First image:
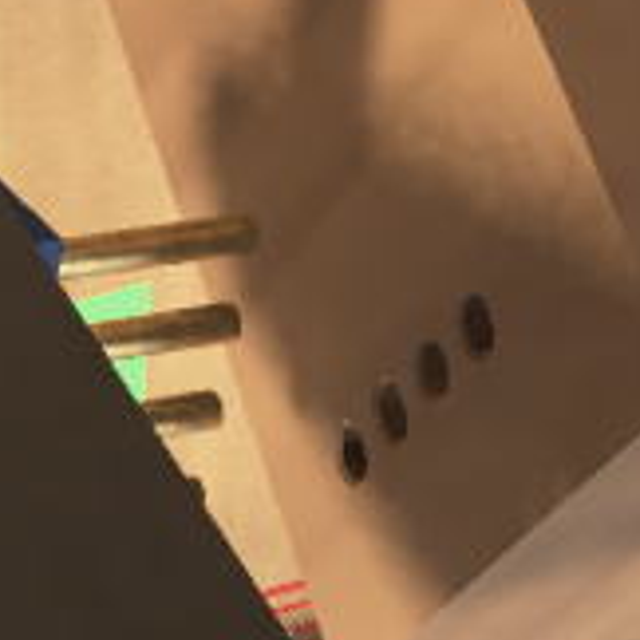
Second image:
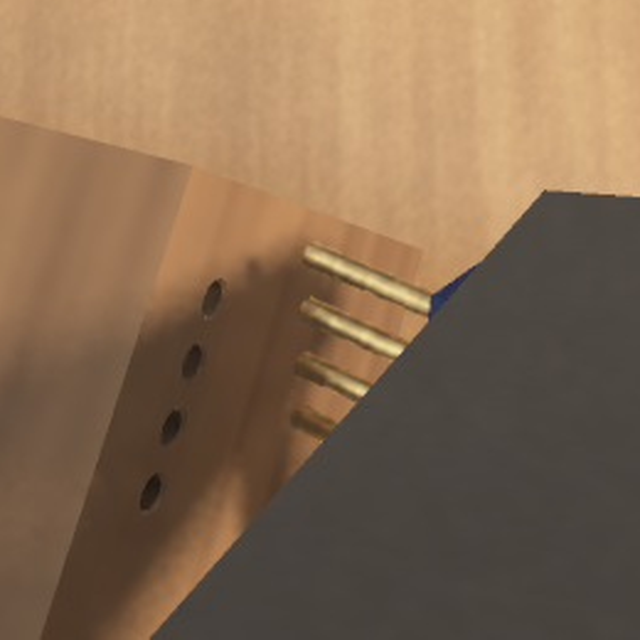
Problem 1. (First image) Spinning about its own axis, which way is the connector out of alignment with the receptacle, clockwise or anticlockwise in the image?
It's out anticlockwise.
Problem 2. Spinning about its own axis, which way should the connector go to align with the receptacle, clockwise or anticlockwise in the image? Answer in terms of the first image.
It should go clockwise.
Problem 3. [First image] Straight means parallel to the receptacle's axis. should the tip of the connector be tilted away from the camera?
no
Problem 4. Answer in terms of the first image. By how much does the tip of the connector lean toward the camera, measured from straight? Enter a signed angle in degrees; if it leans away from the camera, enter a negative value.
-8°
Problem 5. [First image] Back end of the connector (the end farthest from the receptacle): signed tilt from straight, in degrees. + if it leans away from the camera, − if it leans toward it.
-8°
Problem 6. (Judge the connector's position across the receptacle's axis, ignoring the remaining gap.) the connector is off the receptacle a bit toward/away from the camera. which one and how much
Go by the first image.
away, 5.5 mm
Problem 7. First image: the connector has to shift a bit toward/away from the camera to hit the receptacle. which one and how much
toward, 5.5 mm
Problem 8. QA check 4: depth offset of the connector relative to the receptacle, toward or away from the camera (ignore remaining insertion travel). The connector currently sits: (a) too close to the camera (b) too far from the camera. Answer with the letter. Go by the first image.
b
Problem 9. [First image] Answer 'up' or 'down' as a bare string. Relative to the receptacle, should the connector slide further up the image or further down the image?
down
